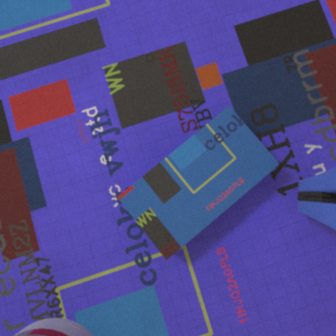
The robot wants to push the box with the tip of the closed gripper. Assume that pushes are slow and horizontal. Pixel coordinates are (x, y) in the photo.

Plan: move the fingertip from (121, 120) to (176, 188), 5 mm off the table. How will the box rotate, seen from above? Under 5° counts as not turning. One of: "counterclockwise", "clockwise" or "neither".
counterclockwise
